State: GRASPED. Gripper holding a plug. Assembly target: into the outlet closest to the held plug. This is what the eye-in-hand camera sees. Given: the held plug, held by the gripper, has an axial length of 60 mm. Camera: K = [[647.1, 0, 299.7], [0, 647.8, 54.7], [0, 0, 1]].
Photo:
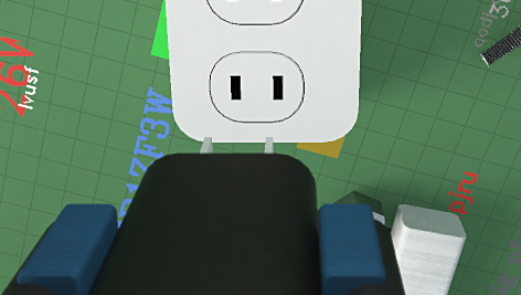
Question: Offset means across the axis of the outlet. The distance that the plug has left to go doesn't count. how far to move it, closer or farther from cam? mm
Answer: farther, 9 mm
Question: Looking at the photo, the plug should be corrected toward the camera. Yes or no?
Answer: No
